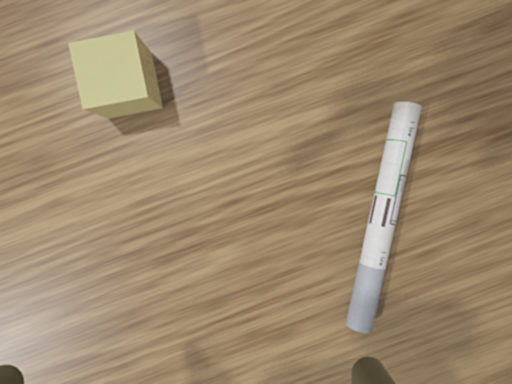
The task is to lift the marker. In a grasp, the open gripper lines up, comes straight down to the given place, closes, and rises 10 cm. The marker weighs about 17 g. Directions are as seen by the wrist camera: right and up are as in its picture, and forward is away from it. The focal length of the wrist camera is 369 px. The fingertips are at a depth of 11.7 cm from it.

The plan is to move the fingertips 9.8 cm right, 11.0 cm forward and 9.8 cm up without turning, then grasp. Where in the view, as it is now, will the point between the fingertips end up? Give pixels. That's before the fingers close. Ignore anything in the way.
(381, 129)

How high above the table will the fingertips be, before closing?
0.5 cm

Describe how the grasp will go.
It's held firmly, and lifts cleanly.
